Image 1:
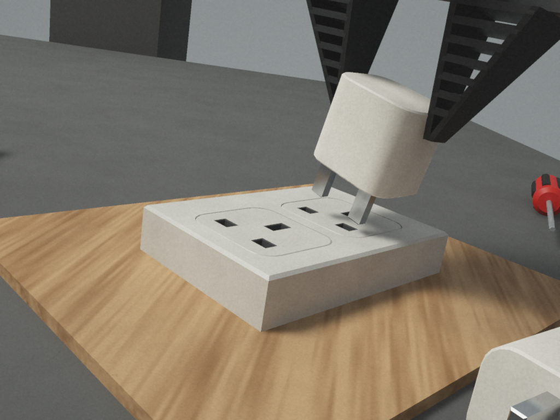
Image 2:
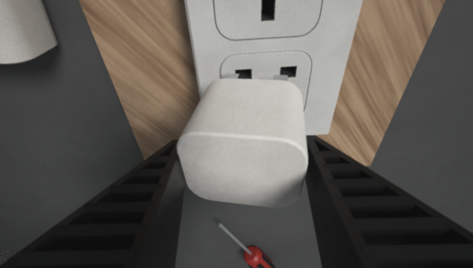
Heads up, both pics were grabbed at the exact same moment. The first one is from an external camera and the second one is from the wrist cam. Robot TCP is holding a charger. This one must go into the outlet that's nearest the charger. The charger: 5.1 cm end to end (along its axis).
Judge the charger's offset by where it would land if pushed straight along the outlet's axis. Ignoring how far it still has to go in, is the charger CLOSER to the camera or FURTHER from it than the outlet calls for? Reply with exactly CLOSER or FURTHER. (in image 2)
CLOSER
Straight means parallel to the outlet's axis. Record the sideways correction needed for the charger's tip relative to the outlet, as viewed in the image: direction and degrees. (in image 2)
Left, 12°
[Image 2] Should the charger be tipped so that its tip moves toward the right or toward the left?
Its tip should move toward the left.
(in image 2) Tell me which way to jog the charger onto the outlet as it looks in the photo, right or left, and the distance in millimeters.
Right, 5 millimeters
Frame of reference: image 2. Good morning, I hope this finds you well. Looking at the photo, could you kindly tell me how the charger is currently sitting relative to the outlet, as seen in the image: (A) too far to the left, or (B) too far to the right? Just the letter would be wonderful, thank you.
A
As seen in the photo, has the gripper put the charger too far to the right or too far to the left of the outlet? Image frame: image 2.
It has put it too far to the left.
